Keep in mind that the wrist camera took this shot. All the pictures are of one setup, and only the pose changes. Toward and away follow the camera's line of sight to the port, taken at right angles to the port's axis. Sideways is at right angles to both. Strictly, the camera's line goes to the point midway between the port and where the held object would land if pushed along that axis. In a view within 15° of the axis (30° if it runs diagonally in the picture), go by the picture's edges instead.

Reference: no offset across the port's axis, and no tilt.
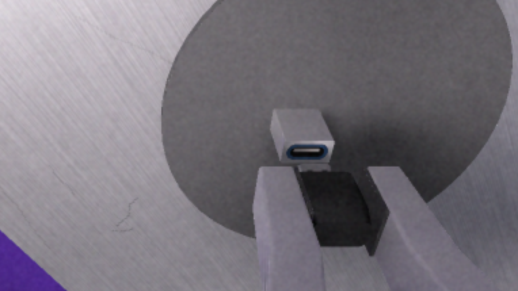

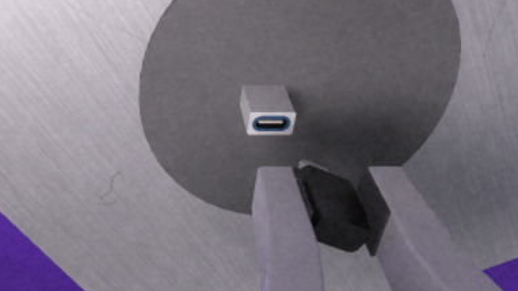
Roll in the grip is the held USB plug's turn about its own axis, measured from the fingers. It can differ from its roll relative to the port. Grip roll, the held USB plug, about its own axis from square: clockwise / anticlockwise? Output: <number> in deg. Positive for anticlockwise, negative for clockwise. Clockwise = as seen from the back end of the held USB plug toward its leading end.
-23.9

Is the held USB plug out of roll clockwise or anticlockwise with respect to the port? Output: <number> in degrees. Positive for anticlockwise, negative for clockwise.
-23.9

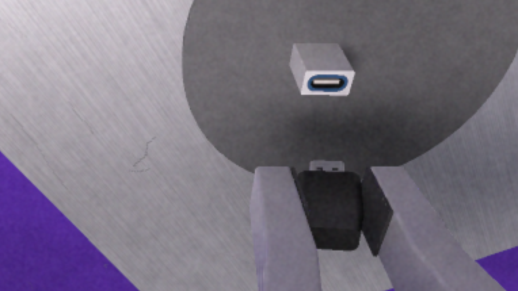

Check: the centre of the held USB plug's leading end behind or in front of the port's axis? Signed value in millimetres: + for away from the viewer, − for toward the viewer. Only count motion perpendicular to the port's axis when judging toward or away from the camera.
8

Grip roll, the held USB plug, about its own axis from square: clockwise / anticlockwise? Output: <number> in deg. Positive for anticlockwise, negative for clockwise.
8.3

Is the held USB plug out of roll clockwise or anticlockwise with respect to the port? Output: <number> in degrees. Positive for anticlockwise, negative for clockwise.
8.4

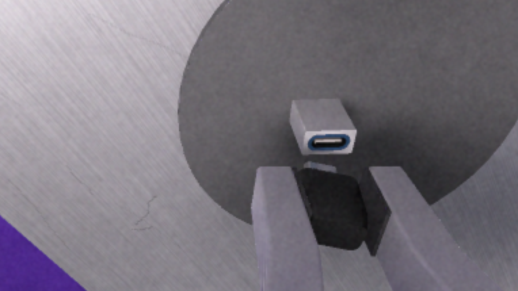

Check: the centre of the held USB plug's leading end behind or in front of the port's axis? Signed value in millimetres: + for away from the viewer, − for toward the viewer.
1

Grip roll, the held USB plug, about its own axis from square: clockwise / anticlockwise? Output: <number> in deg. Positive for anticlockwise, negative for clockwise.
-9.2

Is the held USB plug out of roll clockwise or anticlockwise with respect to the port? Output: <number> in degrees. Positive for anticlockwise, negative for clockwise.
-11.5

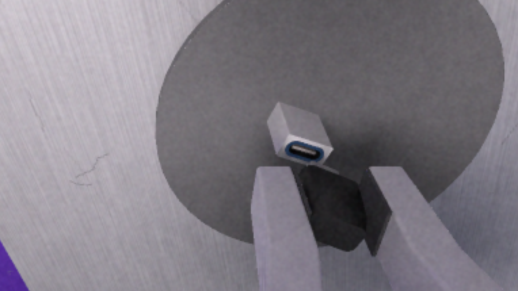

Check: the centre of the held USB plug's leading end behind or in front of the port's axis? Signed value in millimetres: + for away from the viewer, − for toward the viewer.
2

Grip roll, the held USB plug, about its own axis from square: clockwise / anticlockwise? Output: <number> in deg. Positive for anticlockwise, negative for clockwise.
-19.4

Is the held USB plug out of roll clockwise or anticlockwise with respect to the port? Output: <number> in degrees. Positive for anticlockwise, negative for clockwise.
0.2

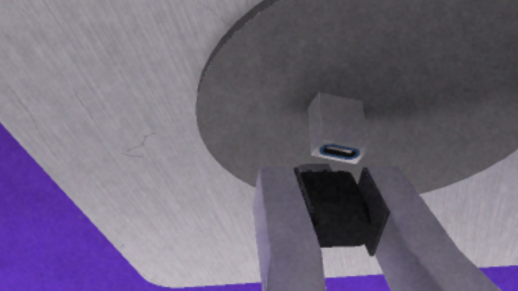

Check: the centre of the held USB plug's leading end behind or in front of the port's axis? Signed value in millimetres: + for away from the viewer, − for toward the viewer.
-5

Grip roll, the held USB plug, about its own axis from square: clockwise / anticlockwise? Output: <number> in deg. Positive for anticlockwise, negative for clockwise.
2.4

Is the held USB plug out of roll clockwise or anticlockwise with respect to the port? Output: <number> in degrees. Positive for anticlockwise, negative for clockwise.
13.9

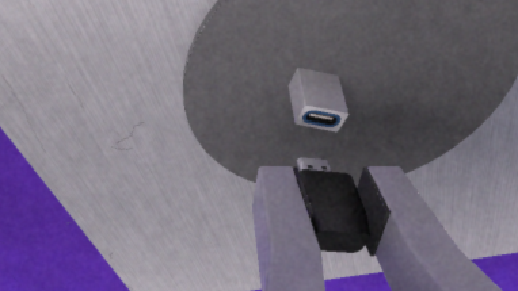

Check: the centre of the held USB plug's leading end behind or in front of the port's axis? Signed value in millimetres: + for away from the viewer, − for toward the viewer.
-6

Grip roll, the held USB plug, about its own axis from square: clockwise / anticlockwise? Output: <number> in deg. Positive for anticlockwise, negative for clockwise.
-9.5

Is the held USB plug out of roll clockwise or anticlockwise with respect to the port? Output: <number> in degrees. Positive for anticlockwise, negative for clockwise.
2.2

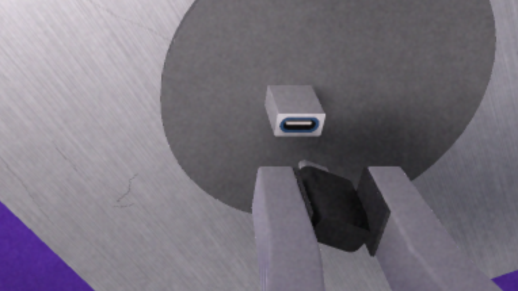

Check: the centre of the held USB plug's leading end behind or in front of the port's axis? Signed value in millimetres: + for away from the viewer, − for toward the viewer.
1

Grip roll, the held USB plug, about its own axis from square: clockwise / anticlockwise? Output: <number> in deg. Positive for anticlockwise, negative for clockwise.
-22.6

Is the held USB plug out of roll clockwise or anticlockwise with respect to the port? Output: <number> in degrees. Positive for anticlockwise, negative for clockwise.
-22.6
